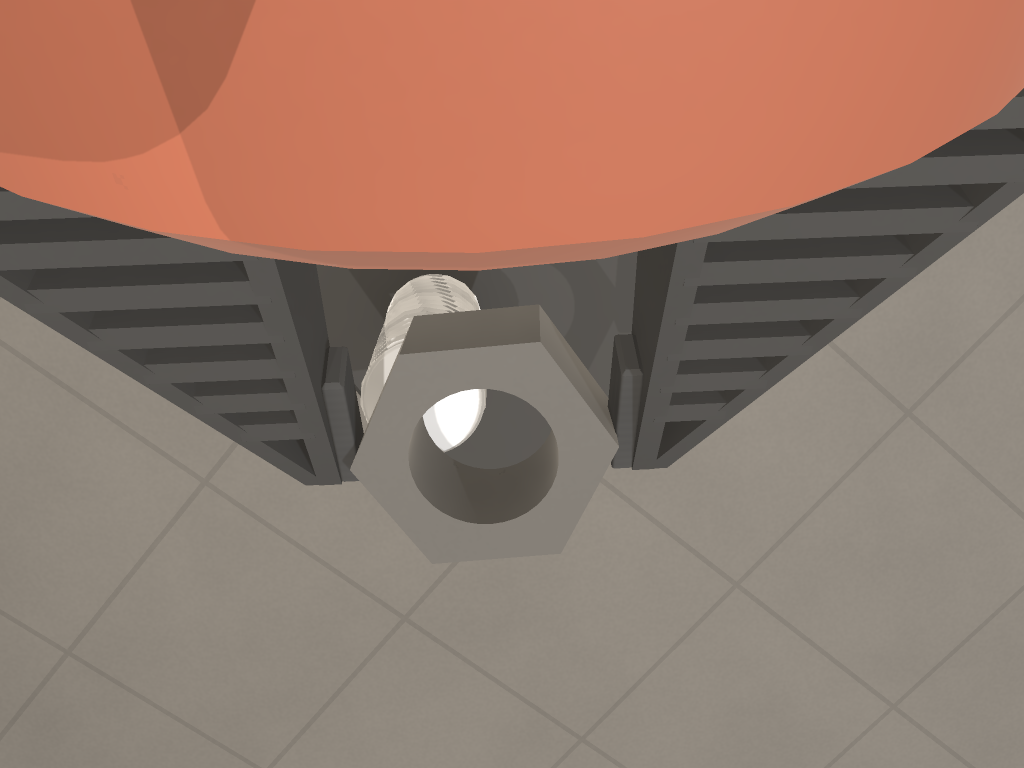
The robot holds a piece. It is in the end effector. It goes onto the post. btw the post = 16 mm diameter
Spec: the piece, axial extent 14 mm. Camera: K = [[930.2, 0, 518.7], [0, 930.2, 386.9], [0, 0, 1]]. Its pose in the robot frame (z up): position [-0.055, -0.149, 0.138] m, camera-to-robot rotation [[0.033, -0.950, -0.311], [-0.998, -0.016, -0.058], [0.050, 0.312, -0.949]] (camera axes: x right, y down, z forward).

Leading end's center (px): [488, 409]
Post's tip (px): [423, 399]
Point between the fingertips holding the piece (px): [486, 456]
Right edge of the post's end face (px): [481, 402]
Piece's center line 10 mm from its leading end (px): [485, 444]
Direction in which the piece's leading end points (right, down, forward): [0.01, -0.37, 0.93]
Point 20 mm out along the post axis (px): [414, 462]
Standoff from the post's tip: 2 mm
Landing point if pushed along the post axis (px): [488, 402]
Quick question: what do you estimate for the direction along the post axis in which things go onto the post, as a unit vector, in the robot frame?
[0.00, 0.00, -1.00]
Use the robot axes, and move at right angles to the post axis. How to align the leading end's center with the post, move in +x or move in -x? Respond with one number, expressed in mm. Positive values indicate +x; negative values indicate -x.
0
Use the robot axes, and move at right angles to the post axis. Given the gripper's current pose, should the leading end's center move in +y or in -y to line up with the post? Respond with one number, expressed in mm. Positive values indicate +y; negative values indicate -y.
+8
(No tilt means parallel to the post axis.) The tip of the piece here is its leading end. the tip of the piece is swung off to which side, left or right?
right
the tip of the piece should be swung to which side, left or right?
left
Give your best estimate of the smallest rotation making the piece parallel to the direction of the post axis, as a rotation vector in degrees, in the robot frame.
[3, 4, 0]
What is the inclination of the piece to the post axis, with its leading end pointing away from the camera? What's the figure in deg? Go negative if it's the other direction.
-4
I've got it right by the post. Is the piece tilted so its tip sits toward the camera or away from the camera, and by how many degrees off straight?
Tip toward the camera, 4°
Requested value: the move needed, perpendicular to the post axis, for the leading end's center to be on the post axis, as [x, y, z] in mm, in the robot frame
[0.2, 8.1, 0.0]
